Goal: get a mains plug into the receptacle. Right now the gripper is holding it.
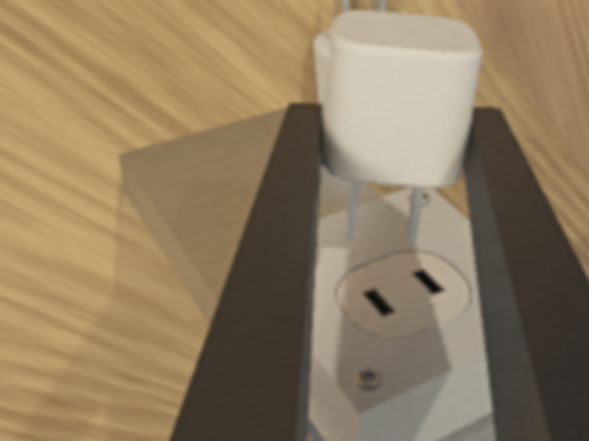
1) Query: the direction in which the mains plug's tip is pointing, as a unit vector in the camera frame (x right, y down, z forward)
[-0.09, 0.89, 0.46]

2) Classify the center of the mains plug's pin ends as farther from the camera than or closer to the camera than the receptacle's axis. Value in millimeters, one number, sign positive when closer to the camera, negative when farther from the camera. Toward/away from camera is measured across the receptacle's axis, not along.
-3.2

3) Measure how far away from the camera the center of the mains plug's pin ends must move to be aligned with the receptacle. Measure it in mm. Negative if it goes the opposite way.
-3.2

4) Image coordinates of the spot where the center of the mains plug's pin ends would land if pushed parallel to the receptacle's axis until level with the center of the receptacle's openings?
(377, 278)

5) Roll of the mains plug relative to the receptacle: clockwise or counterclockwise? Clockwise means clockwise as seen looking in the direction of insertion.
clockwise

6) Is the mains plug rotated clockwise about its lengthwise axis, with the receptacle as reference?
yes

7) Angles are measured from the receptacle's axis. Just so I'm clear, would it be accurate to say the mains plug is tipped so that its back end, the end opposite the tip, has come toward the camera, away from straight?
No

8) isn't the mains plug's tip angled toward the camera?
yes

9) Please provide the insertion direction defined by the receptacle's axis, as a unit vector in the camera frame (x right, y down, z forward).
[-0.04, 0.82, 0.57]

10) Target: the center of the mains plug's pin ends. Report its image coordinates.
(380, 233)

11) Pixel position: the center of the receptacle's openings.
(403, 291)

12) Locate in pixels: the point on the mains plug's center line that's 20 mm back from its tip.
(391, 147)

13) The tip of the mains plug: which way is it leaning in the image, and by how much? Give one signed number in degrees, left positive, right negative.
2°

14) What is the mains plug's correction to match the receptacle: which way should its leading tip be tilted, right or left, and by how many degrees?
Right, 2 degrees
